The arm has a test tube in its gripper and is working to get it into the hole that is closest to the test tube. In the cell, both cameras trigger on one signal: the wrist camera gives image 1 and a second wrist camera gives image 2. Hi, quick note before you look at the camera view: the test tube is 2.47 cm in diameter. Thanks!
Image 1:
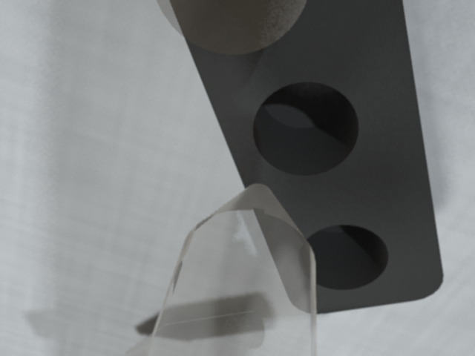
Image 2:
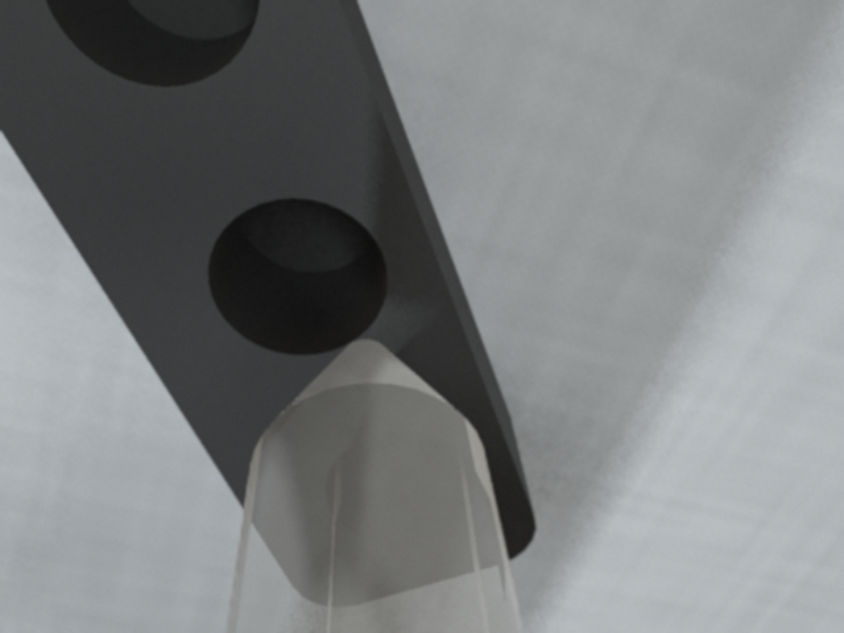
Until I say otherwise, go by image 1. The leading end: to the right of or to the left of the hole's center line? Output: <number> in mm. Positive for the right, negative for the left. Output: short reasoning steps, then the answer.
Leading end at (258, 194), hole at (305, 131)
Gap along the axis ≈ 26.7 mm
Pushed straight in, it lands at (264, 138)
Its miss has a component of 39.9 px to the left
Scale that way ≈ 3.72 px/mm
Offset = 39.9 / 3.72 = 10.7 mm
=> -10.7
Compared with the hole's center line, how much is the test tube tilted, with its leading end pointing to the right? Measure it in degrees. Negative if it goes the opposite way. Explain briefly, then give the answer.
Leading end at (258, 194)
30 mm back along its center line: (242, 296)
If it were straight, that would be at (246, 296)
The difference has a component of 4.4 px to the left
At about 5.88 px/mm, that's 4.4 / 5.88 = 0.7 mm
Its tail end leans asin(0.7 / 30) = 1° that way, so its leading end points to the right
=> 1
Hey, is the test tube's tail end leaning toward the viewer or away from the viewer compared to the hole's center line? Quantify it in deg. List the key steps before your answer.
Leading end at (258, 194)
30 mm back along its center line: (242, 296)
If it were straight, that would be at (246, 296)
The difference has a component of 0.6 px toward the viewer
At about 4.09 px/mm, that's 0.6 / 4.09 = 0.1 mm
Its tail end leans asin(0.1 / 30) = 0° that way
=> 0 degrees
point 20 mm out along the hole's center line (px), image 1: (306, 171)
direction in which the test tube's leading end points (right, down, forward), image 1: [0.13, -0.54, 0.83]
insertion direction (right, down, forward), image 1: [0.10, -0.55, 0.83]
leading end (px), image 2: (365, 359)
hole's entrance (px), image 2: (298, 281)
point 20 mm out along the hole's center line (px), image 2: (287, 351)
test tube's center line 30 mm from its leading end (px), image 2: (371, 534)
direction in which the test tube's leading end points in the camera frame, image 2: [-0.08, -0.52, 0.85]
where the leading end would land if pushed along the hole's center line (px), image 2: (366, 264)
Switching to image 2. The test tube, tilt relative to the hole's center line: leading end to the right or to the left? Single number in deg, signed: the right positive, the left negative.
-1
